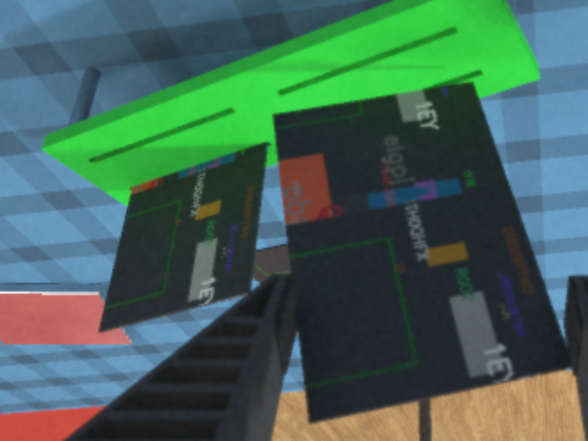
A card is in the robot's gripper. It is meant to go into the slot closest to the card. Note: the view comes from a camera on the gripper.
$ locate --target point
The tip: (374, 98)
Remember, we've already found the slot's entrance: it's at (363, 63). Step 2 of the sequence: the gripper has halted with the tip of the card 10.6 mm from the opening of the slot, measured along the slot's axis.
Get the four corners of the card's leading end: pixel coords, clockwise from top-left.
(277, 112), (467, 81), (467, 83), (278, 115)
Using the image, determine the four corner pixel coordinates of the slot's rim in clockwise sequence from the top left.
(275, 91), (454, 26), (458, 32), (280, 96)
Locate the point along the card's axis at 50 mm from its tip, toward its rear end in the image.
(409, 249)
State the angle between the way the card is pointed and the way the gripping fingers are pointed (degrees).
23 degrees
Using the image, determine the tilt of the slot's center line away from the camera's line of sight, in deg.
46 degrees
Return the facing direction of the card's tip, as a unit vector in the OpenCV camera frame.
[-0.21, -0.78, 0.59]
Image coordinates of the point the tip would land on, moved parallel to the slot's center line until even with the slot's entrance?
(374, 68)
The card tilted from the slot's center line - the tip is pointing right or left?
left
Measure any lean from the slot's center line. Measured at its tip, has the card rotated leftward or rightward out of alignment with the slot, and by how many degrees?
Leftward, 10°
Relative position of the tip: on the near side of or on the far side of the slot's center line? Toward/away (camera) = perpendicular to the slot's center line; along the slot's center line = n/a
far side
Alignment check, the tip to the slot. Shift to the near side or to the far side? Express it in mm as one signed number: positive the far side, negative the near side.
-1.9
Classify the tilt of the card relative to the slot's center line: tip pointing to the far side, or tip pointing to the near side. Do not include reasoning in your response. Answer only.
far side
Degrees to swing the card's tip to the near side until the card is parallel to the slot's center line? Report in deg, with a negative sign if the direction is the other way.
5
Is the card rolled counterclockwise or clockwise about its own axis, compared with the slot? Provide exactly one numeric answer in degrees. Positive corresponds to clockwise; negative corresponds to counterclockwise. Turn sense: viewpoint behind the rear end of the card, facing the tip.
24
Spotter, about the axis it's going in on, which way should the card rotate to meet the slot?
Counterclockwise
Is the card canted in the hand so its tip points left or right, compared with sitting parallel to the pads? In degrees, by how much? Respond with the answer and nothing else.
left, 13 degrees
